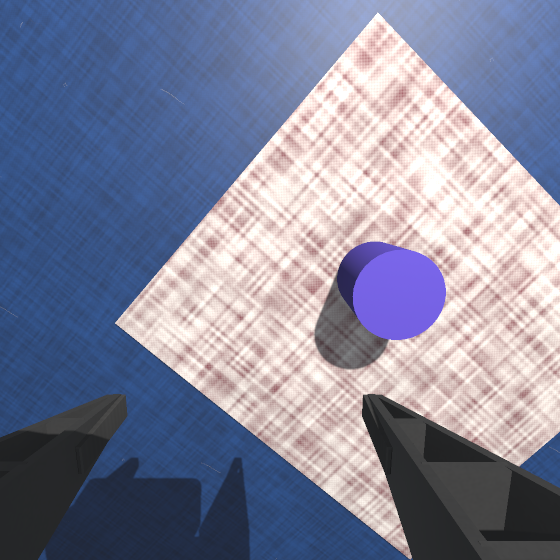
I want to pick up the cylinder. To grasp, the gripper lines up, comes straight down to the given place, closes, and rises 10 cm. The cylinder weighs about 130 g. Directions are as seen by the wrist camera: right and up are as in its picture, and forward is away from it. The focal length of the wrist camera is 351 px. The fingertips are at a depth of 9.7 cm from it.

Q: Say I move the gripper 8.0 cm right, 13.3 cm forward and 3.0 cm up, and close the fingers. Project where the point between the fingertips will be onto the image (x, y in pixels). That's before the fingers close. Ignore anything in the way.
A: (387, 286)

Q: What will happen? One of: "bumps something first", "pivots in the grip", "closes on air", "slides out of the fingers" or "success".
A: success
